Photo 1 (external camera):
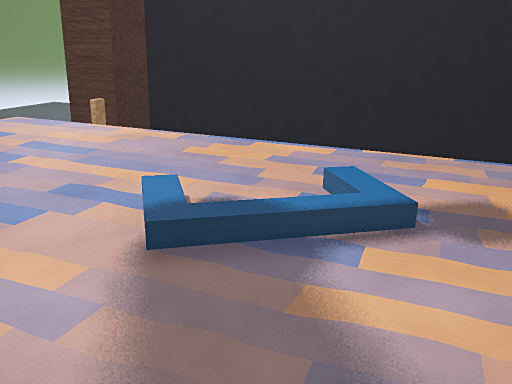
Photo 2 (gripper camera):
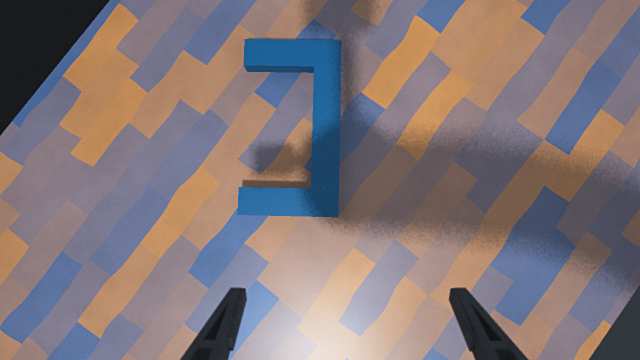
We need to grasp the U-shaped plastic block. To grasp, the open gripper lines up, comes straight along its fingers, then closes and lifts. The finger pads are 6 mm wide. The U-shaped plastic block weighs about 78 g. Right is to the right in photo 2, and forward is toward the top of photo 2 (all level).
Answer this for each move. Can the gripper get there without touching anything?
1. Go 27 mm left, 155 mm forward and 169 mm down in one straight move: No
